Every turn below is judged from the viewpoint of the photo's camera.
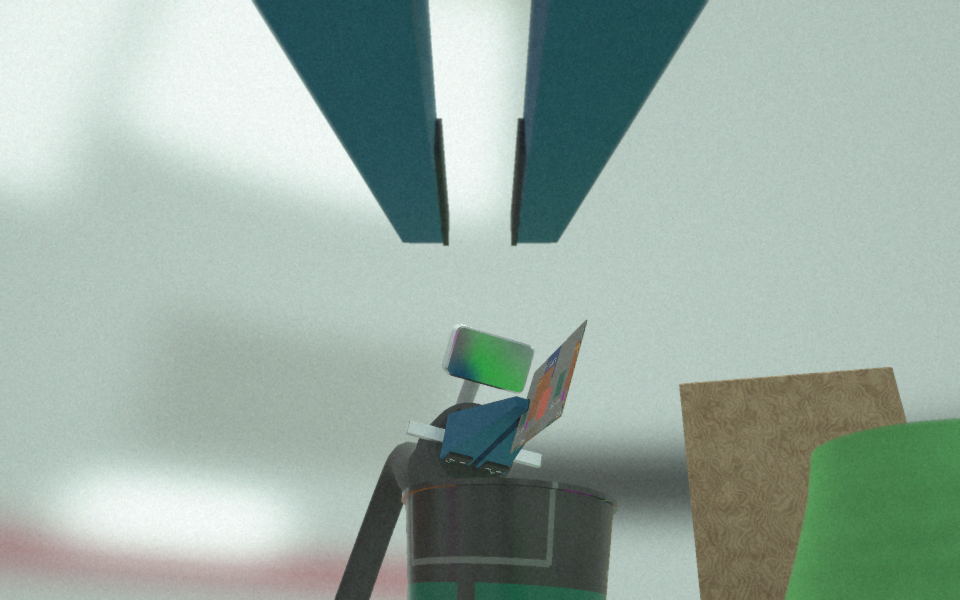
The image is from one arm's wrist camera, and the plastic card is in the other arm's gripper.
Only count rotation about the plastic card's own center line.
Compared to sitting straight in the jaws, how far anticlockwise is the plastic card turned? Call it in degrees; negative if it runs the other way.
-8.5
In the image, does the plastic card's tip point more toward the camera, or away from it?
toward
